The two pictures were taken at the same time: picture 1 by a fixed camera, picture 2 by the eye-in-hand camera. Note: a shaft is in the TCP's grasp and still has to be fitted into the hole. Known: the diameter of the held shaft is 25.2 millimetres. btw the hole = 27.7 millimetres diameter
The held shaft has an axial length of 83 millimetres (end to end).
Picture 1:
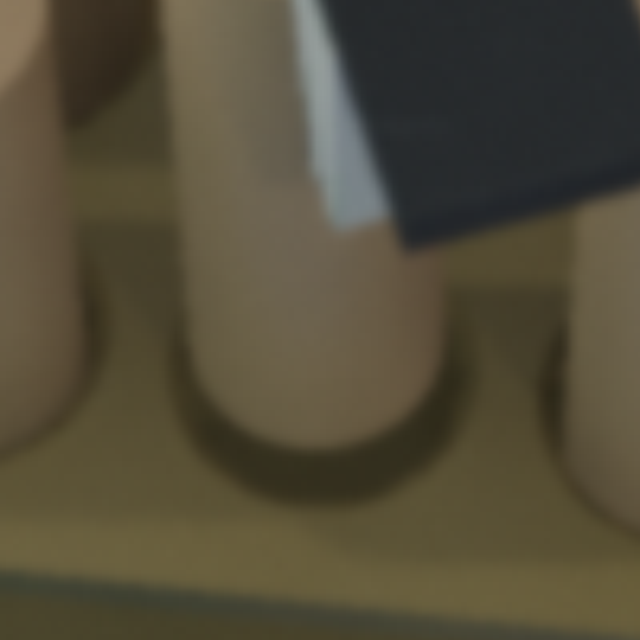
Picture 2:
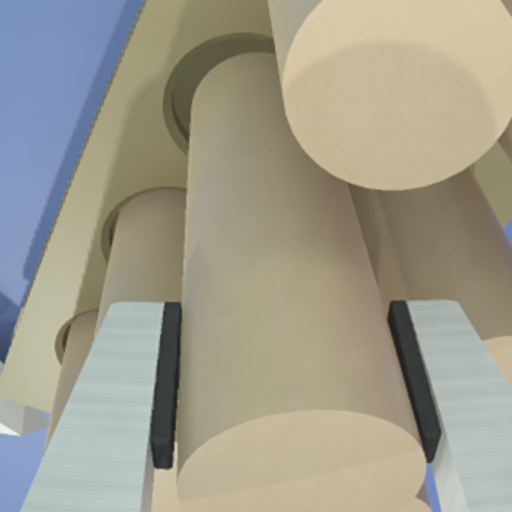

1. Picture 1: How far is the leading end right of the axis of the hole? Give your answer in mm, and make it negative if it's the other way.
0

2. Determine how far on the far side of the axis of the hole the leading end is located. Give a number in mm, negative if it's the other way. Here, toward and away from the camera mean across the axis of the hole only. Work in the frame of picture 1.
3

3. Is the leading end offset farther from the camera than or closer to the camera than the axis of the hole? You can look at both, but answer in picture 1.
farther

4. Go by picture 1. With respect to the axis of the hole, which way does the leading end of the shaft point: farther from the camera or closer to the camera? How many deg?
1.0° closer
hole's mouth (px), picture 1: [323, 366]
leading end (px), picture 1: [317, 332]
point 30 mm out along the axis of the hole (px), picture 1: [319, 220]
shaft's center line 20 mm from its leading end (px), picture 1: [313, 232]
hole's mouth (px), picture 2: [242, 107]
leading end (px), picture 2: [257, 113]
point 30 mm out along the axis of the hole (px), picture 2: [246, 192]
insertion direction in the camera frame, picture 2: [-0.05, -0.45, 0.89]
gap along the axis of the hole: 2 mm
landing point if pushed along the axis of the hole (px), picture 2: [256, 108]
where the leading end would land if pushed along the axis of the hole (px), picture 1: [317, 341]
